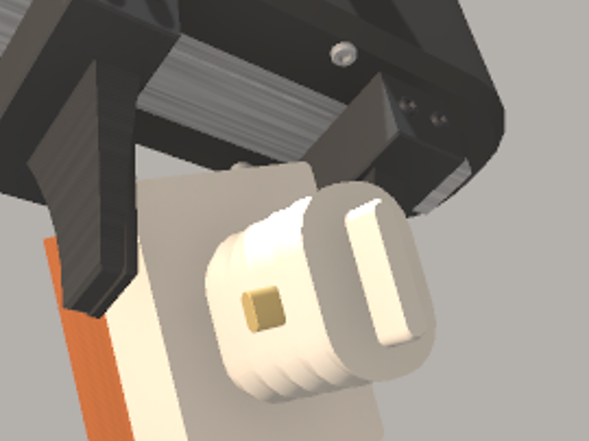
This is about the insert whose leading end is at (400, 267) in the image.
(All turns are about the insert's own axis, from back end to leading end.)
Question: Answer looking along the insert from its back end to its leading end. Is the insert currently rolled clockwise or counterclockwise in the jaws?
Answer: clockwise
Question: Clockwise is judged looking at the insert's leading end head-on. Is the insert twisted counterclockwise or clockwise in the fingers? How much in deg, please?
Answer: 24° counterclockwise
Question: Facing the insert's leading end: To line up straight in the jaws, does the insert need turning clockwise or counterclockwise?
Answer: clockwise
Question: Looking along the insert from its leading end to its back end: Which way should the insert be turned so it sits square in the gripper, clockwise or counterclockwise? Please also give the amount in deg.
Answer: 24° clockwise
